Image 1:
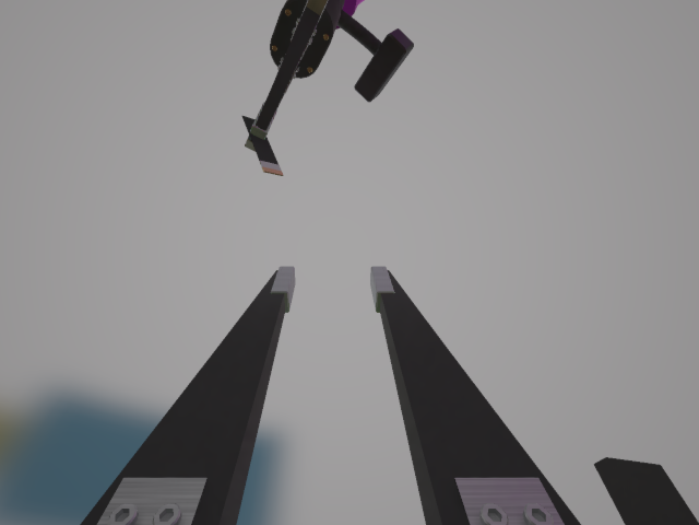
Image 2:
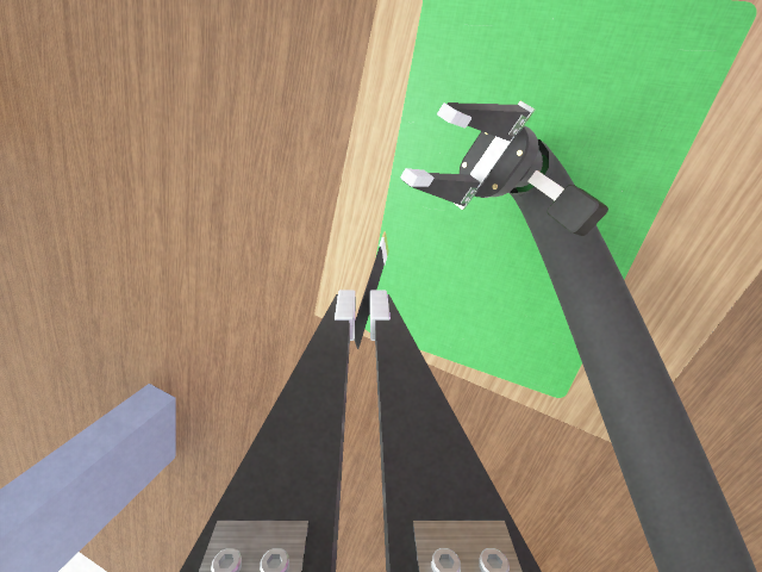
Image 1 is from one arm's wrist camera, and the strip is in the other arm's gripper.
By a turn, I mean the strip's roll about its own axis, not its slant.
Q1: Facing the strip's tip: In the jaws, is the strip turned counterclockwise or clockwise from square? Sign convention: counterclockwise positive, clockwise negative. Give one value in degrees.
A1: -9
